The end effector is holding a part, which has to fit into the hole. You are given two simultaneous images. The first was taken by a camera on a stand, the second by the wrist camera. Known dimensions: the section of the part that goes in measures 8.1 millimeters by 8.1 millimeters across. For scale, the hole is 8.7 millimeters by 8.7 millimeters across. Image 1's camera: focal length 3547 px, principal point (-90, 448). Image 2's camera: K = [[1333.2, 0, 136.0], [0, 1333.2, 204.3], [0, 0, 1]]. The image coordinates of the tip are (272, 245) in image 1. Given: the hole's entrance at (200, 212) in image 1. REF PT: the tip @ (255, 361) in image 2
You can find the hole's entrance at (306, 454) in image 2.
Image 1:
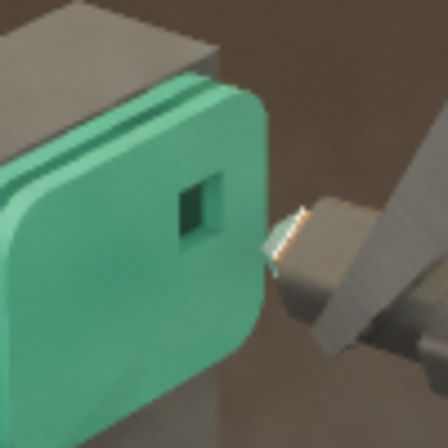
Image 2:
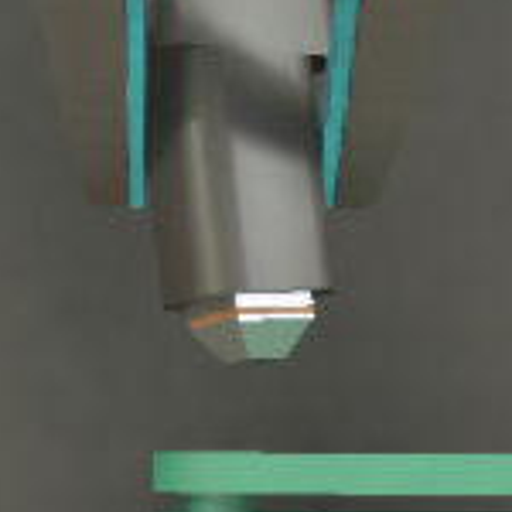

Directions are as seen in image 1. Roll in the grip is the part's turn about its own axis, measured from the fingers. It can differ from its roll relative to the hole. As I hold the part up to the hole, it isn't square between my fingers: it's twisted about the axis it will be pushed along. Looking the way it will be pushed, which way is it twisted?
Counterclockwise
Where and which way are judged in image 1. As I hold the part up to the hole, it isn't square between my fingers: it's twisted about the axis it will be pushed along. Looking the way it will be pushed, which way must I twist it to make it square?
Clockwise
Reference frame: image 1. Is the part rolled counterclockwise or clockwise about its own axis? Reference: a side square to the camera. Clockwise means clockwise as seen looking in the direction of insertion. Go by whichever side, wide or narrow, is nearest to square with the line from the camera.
clockwise
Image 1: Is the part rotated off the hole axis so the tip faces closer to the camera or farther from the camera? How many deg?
closer, 5 deg
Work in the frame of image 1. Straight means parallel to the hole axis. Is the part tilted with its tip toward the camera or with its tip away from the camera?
It's tilted 5° with its tip toward the camera.
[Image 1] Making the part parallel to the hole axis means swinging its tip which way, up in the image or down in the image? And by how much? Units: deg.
up, 2 deg
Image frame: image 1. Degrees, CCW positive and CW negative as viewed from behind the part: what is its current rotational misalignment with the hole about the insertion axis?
30°
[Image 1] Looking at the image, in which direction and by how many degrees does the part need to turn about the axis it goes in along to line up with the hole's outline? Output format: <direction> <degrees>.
clockwise 30
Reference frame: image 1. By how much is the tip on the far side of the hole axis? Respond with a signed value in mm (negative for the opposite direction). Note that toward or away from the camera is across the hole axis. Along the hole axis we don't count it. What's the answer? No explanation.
5.4
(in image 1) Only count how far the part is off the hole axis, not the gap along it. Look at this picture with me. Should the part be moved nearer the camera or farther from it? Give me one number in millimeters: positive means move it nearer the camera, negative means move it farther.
+5.4 mm
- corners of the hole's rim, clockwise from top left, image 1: (178, 193), (222, 169), (222, 230), (178, 255)
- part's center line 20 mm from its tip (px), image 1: (410, 289)
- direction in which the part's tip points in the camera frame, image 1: [-0.79, -0.30, 0.53]
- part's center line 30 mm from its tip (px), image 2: (220, 47)
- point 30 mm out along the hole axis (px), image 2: (300, 119)
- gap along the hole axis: 8.3 mm
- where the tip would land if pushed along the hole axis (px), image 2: (256, 454)
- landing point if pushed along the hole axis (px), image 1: (220, 226)
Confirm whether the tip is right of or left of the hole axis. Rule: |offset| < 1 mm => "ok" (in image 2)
left
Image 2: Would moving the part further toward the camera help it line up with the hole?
Yes
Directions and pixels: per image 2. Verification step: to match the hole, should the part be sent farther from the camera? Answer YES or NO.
NO
